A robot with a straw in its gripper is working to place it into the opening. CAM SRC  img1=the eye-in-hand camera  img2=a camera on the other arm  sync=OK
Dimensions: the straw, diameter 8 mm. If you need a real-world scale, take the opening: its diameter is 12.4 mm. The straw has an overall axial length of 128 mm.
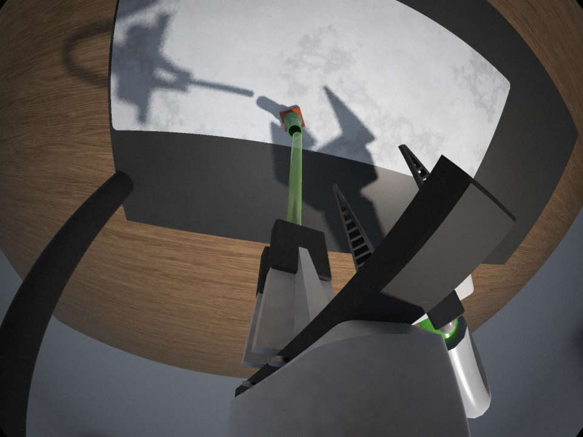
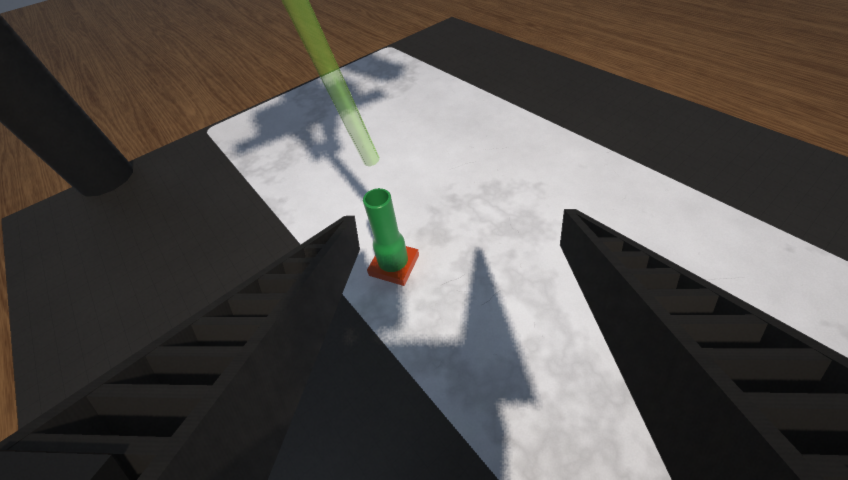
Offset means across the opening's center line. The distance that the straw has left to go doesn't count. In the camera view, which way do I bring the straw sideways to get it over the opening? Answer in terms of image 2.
To the left

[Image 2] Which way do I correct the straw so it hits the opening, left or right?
left

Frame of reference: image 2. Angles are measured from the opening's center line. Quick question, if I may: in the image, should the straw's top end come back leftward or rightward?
It should come back 9° rightward.

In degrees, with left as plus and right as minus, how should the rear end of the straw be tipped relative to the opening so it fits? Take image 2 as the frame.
-9°

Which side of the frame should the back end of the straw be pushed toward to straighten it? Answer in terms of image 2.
Right

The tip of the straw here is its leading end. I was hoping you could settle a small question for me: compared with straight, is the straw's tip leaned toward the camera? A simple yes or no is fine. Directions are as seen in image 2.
No

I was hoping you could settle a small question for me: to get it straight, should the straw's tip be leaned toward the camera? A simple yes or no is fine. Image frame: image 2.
Yes

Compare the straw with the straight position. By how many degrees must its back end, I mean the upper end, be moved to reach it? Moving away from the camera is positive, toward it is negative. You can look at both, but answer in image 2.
+2°
